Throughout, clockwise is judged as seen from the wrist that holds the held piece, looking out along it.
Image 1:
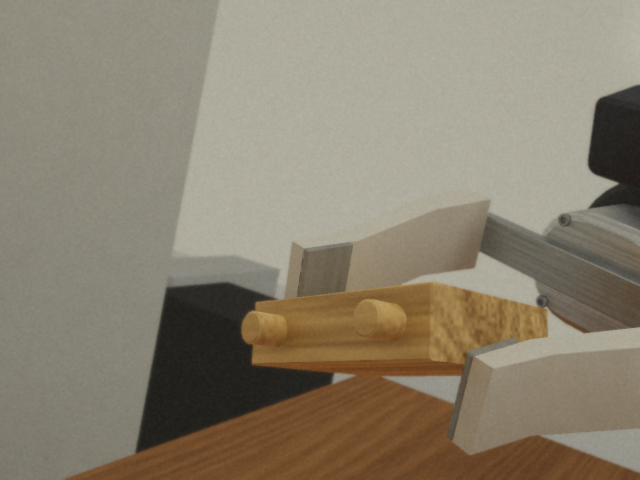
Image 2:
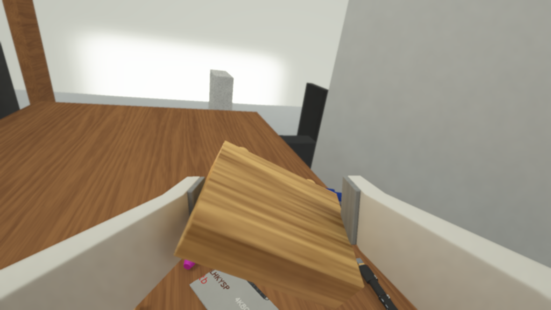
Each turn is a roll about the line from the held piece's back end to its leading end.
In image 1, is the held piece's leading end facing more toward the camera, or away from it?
toward

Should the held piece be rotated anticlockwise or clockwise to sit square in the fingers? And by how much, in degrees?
29.3 deg anticlockwise

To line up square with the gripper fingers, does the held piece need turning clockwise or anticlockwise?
anticlockwise

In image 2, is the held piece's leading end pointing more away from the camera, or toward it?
away
